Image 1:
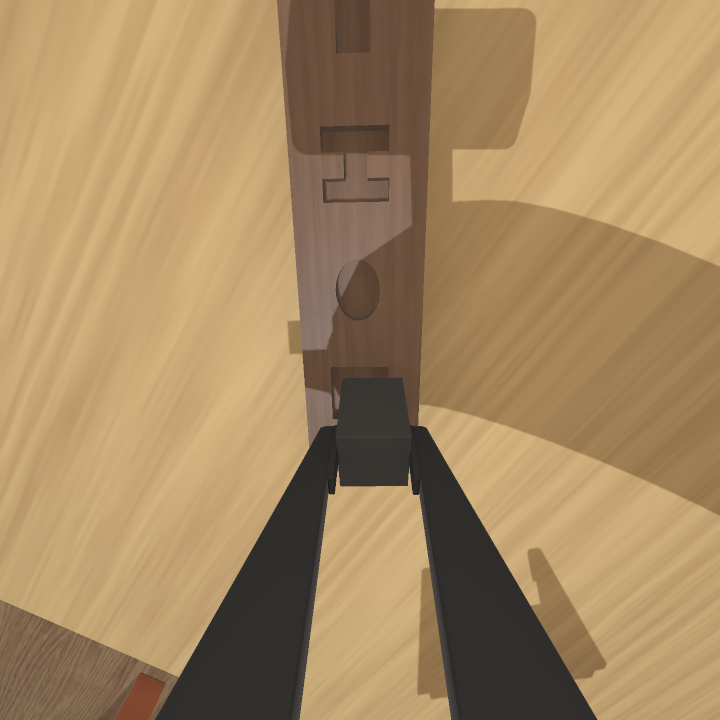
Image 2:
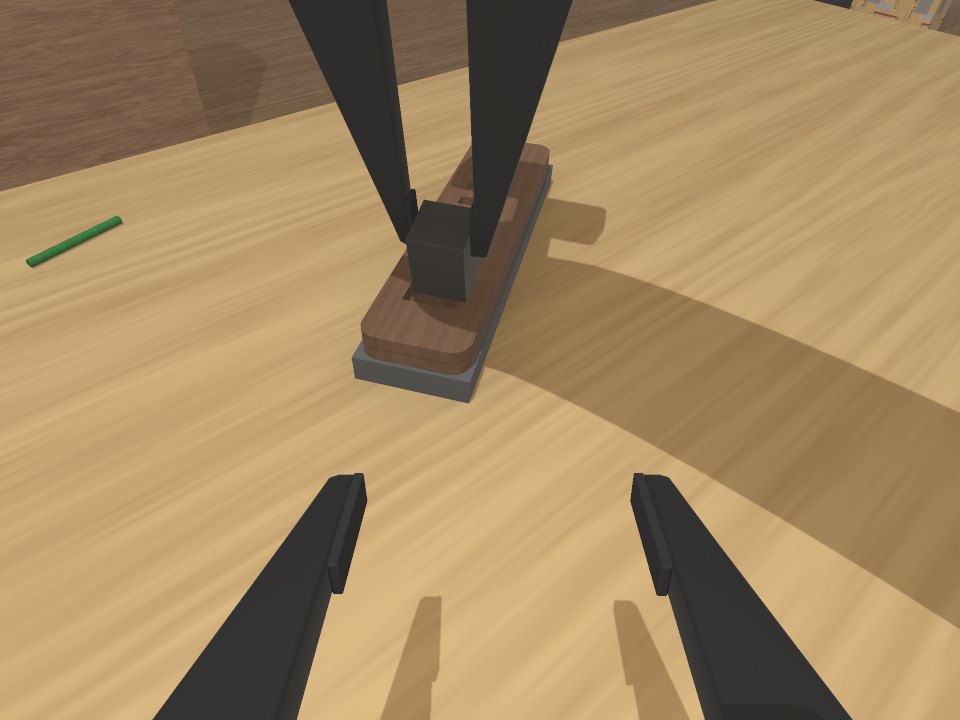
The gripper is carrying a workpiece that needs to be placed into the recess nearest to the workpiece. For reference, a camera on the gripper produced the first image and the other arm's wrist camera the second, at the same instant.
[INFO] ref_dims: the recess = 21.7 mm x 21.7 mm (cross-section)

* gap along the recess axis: 6.3 mm
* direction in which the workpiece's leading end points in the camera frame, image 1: [0.01, -0.52, 0.85]
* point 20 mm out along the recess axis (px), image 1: (357, 418)
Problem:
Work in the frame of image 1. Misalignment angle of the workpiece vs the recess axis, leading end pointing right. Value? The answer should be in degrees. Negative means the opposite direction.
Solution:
-1
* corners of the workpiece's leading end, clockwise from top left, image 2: (430, 254), (478, 264), (465, 302), (415, 292)
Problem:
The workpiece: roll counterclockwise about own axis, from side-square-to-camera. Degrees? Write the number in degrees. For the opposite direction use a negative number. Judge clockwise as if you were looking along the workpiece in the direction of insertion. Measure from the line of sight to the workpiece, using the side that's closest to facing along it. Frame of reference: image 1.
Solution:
-1
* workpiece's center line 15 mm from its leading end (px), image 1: (372, 429)
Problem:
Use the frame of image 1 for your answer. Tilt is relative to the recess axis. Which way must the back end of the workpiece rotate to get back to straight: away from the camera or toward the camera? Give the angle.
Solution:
Toward the camera, 13°
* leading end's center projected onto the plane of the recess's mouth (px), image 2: (447, 290)
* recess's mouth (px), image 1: (359, 393)
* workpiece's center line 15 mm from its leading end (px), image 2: (445, 251)
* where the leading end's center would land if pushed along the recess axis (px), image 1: (372, 394)
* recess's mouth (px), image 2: (436, 288)
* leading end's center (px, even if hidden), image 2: (447, 277)
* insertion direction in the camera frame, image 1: [0.03, -0.31, 0.95]
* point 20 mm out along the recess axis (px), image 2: (435, 246)
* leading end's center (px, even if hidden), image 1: (372, 401)
